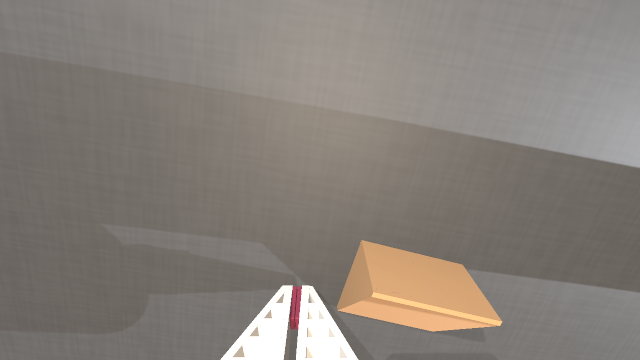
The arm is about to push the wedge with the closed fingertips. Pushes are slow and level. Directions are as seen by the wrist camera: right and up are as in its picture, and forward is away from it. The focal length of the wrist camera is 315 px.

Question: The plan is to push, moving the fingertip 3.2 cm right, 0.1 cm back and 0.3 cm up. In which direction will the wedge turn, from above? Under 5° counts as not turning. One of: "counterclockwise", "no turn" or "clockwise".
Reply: no turn
